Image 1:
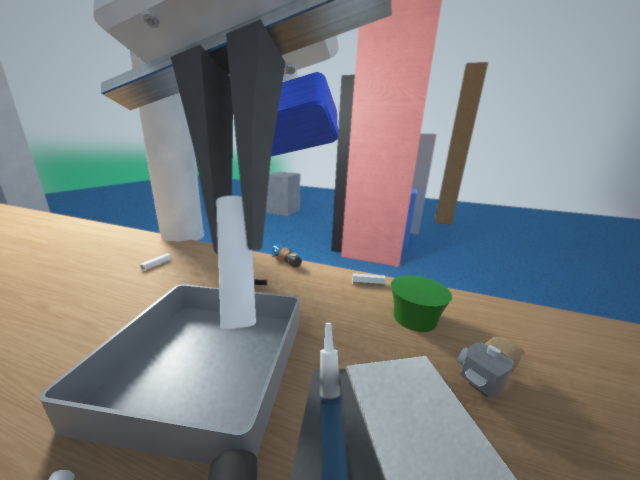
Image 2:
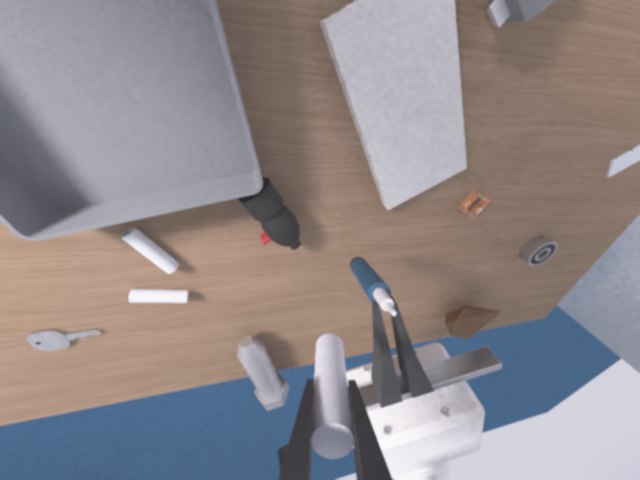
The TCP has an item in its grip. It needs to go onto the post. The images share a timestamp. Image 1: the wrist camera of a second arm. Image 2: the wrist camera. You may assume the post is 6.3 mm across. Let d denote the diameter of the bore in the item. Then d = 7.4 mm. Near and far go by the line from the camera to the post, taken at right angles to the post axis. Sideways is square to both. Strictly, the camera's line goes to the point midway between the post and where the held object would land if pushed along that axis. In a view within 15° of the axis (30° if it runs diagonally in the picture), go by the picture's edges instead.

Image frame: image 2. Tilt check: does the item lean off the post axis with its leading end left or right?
Right

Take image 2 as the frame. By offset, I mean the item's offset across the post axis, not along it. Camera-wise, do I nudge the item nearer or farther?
nearer

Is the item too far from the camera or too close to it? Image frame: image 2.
Too far from the camera, by 2 mm.

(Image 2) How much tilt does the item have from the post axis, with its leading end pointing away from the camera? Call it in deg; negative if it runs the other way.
-0.7

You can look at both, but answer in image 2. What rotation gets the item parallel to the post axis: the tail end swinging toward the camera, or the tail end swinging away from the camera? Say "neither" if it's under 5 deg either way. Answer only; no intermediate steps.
neither

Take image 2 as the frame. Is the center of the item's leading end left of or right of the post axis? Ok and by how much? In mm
Left, 29 mm

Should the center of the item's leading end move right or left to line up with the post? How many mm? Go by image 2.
Right, 29 mm
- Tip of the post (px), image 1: [328, 323]
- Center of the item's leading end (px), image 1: [238, 325]
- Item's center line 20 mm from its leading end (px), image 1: [236, 263]
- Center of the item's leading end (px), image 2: [329, 345]
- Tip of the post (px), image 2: [394, 313]
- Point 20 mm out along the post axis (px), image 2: [413, 339]
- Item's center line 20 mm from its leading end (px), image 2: [330, 380]
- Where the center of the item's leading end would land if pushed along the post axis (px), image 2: [329, 344]
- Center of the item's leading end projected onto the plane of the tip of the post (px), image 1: [238, 327]
